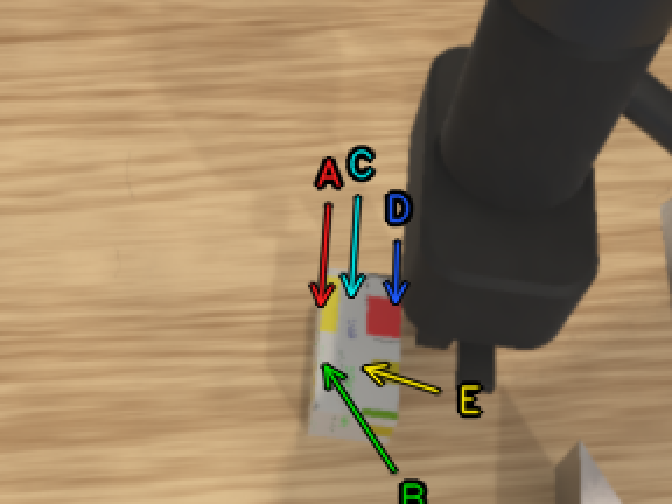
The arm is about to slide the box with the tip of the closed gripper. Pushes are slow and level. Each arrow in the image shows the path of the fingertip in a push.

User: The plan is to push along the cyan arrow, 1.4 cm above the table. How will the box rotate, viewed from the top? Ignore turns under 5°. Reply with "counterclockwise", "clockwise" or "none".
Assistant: none
